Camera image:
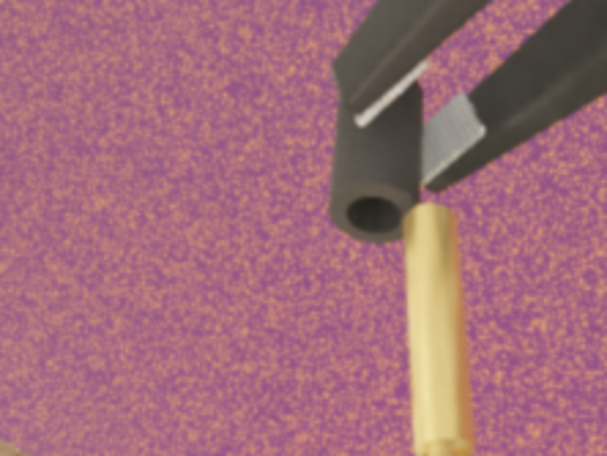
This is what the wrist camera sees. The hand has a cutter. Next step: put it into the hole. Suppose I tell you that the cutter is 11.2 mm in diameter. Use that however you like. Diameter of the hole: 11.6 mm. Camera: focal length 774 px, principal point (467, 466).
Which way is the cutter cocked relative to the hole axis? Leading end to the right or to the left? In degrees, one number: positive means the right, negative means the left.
-4.2
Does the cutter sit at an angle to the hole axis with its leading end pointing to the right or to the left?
left
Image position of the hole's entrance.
(374, 215)
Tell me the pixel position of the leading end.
(430, 218)
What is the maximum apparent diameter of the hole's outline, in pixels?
56 px
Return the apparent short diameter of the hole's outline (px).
37 px
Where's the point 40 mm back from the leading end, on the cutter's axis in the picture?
(441, 389)
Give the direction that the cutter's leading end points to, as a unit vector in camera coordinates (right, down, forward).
[-0.07, -0.93, 0.37]
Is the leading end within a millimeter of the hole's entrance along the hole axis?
yes
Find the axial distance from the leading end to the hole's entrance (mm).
0.5 mm
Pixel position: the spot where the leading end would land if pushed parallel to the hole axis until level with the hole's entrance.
(430, 216)
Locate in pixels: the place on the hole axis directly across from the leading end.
(374, 217)
